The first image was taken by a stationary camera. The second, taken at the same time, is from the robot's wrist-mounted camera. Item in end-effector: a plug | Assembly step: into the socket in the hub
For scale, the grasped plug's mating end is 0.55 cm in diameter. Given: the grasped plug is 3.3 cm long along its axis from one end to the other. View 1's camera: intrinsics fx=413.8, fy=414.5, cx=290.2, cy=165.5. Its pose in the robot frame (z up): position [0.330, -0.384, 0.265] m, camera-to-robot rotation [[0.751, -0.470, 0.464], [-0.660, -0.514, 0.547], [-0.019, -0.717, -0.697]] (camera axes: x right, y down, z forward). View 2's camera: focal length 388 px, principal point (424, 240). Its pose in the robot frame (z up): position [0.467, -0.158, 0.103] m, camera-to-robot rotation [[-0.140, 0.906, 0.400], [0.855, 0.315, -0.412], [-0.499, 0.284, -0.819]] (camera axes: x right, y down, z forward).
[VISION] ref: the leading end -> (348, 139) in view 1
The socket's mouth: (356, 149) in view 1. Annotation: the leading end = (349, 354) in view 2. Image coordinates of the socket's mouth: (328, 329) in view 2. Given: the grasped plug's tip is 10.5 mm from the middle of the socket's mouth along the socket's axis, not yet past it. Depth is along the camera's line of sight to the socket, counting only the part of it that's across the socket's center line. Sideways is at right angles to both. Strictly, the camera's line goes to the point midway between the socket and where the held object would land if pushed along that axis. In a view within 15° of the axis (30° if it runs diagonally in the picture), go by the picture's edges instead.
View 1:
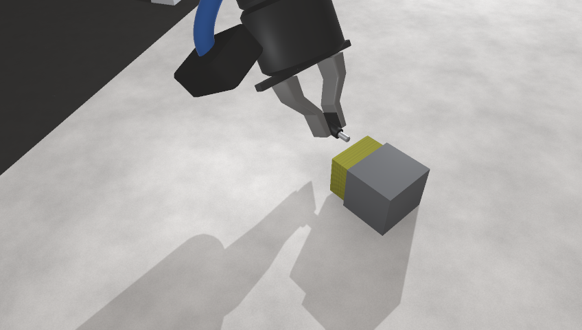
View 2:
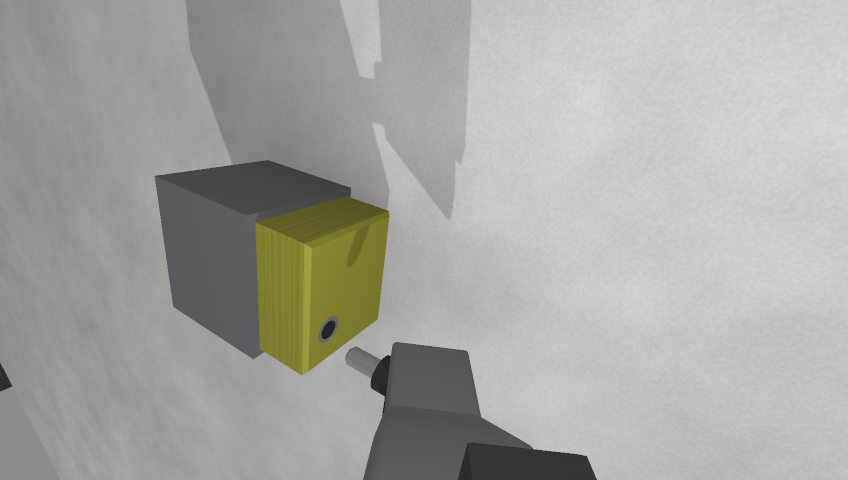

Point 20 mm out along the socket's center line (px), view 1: (339, 137)
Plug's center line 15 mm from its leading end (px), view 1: (336, 131)
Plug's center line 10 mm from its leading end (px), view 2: (378, 370)
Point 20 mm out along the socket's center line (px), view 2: (383, 359)
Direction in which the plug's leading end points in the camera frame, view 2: [-0.86, -0.31, 0.41]
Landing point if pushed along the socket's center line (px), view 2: (322, 338)
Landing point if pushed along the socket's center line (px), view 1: (357, 145)
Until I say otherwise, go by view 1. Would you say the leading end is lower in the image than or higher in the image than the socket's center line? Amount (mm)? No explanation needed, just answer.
3.1 mm higher
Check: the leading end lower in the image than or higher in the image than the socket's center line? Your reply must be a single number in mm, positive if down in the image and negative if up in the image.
-3.1
